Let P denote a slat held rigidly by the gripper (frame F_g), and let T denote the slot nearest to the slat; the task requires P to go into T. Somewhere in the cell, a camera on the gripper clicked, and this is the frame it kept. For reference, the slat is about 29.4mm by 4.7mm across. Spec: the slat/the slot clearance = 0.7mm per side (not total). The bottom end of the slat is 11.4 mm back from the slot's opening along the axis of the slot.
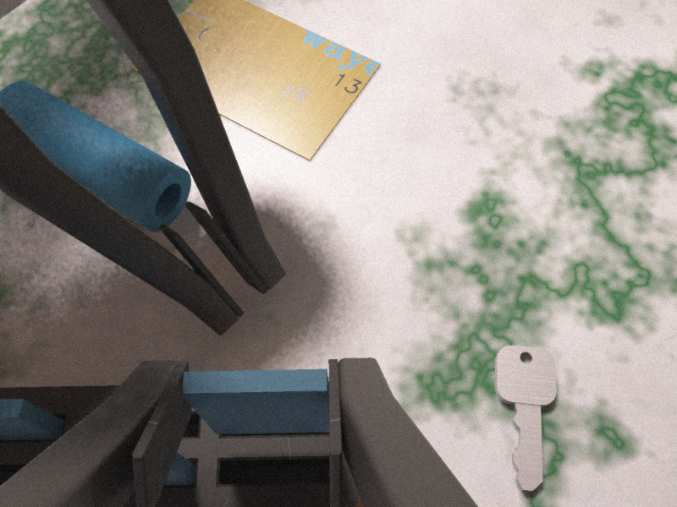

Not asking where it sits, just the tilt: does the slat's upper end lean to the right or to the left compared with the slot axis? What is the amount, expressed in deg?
0°
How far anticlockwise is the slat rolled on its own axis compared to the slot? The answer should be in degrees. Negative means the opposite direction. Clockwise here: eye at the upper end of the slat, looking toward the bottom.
0
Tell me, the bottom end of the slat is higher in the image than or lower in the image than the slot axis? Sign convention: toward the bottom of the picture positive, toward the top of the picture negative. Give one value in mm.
2.3
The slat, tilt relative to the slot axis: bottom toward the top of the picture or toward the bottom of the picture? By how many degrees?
1° down
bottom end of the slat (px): [274, 423]
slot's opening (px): [278, 423]
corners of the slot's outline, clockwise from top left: [222, 413], [334, 411], [335, 433], [221, 435]
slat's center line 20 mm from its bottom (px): [265, 404]
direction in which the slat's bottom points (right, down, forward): [0.01, 0.44, 0.90]
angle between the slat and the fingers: 41°
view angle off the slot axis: 12°
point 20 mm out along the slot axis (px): [271, 407]
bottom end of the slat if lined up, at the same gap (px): [274, 414]
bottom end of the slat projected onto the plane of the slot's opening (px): [278, 432]
